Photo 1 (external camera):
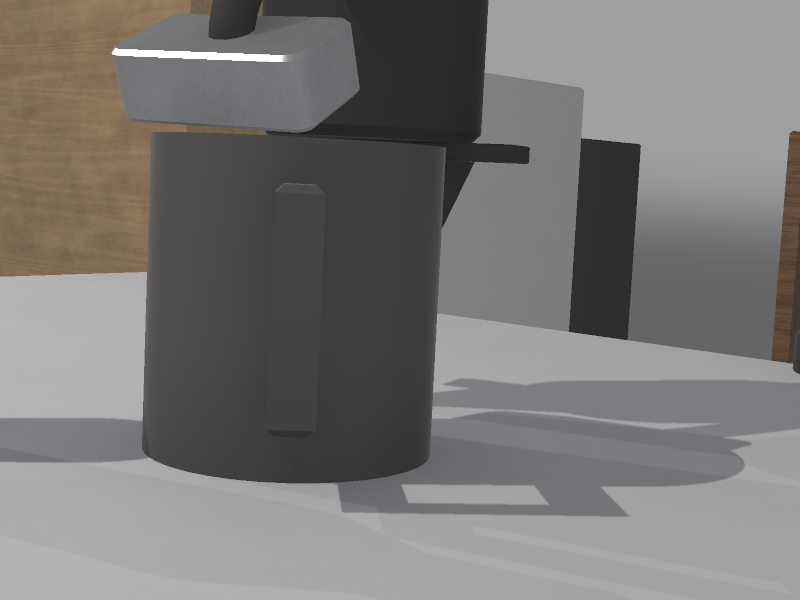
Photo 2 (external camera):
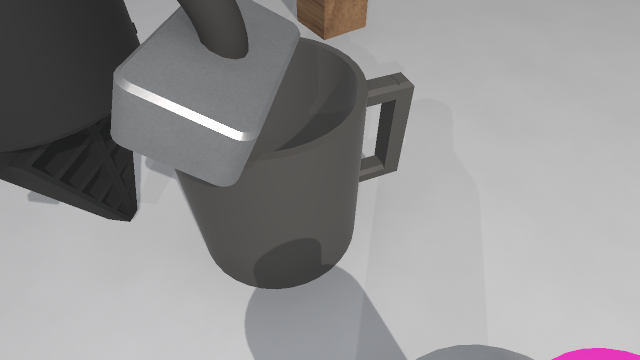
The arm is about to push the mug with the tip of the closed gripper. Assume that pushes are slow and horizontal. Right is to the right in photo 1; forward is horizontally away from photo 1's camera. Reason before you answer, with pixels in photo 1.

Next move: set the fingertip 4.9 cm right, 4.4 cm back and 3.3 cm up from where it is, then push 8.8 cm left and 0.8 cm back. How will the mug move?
Center of mass: (292, 322)
Path: (508, 289) to (236, 277)
Looking along the push, its line passes 3.7 cm right of the center of mass.
Pushing on the right turns it counterclockwise.
Answer: It slides, and turns counterclockwise by about 60° (seen from above).
